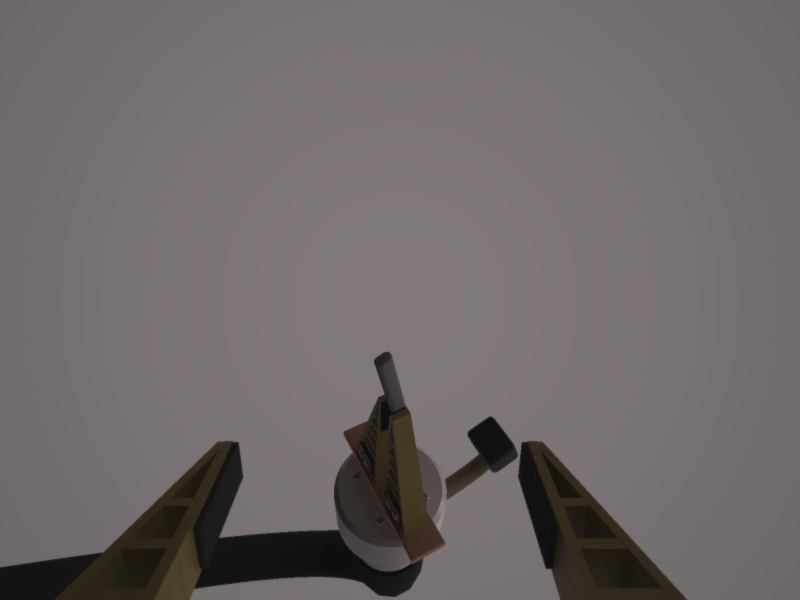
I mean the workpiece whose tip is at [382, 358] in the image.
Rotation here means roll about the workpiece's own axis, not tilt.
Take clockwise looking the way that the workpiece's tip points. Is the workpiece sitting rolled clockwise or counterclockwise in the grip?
clockwise
